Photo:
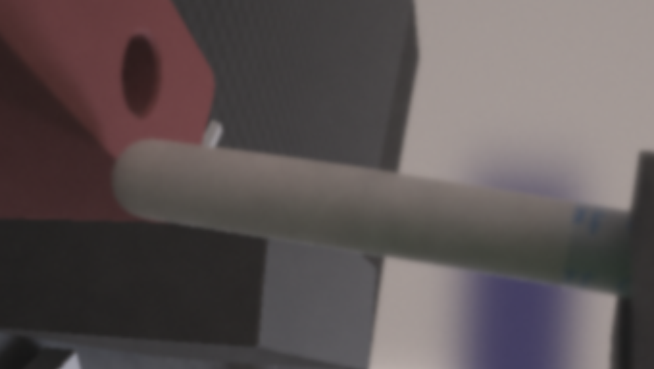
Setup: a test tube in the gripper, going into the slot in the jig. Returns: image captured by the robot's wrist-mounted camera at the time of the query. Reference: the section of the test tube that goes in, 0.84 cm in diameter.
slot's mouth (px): [142, 73]
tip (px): [118, 174]
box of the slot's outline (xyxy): [123, 33, 159, 114]
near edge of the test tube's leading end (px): [109, 175]
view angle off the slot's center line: 63 degrees
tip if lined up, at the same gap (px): [151, 73]
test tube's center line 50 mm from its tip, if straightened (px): [576, 189]
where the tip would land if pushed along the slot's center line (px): [108, 174]
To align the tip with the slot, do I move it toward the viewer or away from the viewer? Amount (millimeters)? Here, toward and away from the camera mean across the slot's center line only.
away, 7.9 mm
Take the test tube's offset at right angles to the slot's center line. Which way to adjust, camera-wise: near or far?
Far.
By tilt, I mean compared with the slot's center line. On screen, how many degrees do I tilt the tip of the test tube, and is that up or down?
6°, down
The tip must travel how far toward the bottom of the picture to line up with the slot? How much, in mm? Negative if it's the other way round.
-11.4
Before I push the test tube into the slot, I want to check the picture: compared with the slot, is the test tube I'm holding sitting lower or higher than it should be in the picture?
lower
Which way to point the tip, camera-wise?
Toward the camera.
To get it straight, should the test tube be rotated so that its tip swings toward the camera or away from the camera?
Toward the camera
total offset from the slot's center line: 13.8 mm
